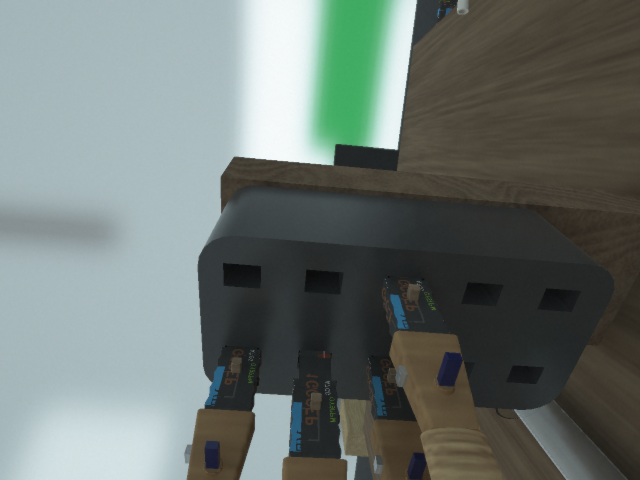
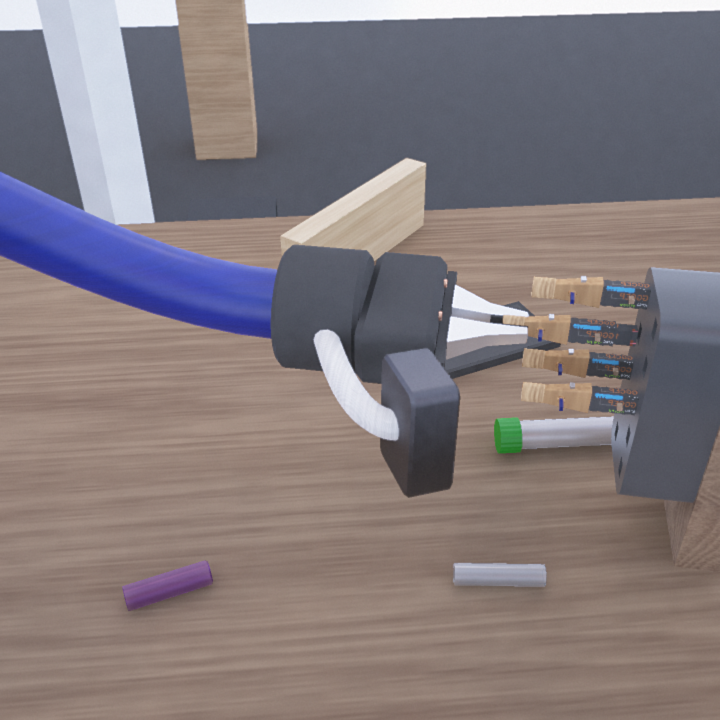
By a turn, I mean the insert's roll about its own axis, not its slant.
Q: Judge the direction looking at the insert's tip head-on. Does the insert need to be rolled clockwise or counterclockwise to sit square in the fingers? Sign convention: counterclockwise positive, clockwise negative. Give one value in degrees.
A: 0.0
